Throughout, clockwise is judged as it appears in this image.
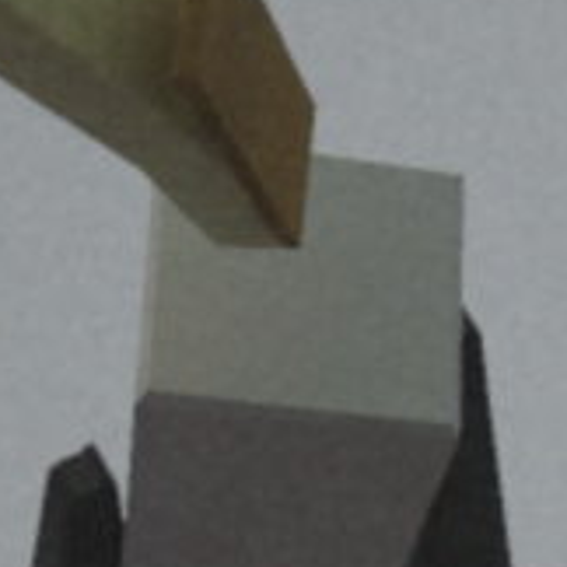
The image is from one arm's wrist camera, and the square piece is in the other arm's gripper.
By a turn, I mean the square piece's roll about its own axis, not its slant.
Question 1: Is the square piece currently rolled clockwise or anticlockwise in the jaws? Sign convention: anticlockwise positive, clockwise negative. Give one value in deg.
-31

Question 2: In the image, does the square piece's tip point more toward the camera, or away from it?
toward
